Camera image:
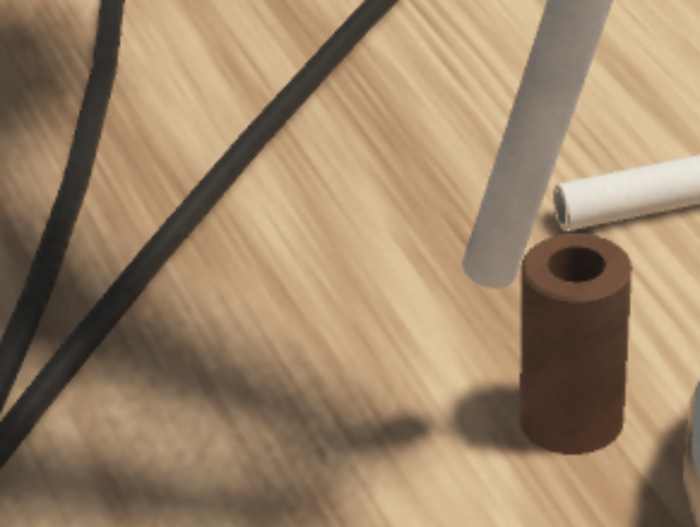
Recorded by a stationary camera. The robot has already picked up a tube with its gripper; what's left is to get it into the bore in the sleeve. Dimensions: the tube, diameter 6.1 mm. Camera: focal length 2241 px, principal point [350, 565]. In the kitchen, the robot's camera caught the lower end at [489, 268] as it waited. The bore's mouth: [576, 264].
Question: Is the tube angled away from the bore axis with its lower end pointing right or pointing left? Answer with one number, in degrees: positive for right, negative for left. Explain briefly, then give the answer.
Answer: Lower end at [489, 268]
30 mm back along its center line: [561, 54]
If it were straight, that would be at [488, 28]
The difference has a component of 73.7 px right
At about 10.09 px/mm, that's 73.7 / 10.09 = 7.3 mm
Its back end leans asin(7.3 / 30) = 14° that way, so its lower end points left
Answer: -14
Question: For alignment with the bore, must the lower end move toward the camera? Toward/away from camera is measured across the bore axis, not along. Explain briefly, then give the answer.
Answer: Lower end at [489, 268], bore at [576, 264]
Gap along the axis ≈ 1.0 mm
Pushed straight in, it lands at [489, 275]
Its miss has a component of 11.1 px toward the camera
Scale that way ≈ 5.63 px/mm
Offset = 11.1 / 5.63 = 2.0 mm
Answer: No
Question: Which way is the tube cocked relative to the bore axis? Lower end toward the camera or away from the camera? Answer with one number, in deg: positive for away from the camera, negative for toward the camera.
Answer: +6
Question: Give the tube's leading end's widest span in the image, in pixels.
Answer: 56
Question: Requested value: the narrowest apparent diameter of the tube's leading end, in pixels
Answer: 38
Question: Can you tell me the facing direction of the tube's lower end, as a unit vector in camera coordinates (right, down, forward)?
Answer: [-0.19, 0.60, 0.77]
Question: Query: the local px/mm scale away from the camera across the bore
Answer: 5.6
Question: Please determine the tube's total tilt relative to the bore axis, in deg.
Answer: 15
